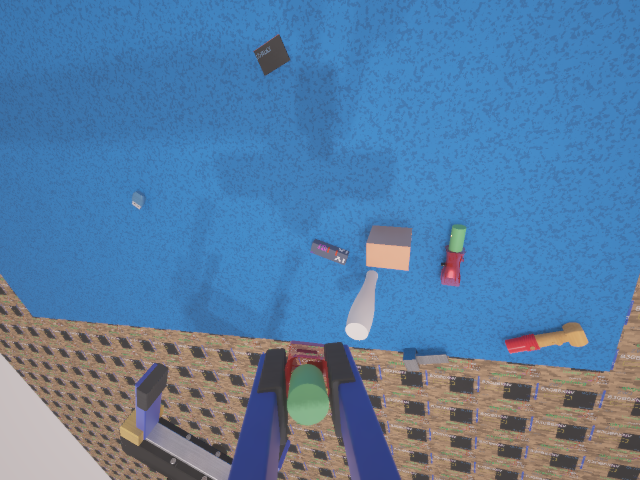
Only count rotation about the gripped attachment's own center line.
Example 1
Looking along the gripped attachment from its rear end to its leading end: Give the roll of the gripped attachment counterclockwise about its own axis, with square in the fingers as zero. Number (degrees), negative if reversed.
-12.0
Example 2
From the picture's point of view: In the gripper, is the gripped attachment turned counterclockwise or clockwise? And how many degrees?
clockwise, 12.0°
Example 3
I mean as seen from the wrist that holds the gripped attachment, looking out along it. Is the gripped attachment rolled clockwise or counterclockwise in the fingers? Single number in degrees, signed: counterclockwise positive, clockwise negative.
-12.0
